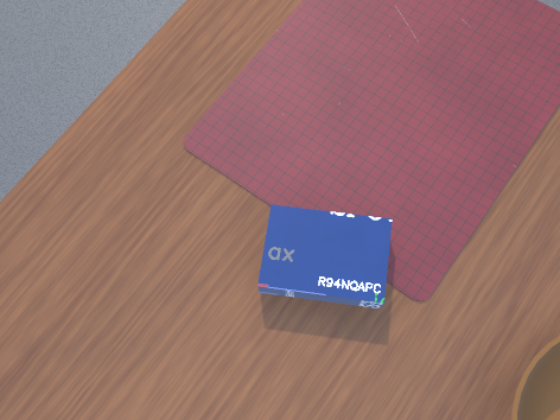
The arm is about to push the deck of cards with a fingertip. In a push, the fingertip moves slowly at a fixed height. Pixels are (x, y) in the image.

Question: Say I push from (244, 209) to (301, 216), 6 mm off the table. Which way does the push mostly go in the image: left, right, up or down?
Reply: right

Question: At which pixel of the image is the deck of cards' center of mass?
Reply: (325, 256)

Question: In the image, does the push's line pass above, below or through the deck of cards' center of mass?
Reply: Above it

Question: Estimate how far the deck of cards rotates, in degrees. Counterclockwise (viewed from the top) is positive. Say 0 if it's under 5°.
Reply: -14
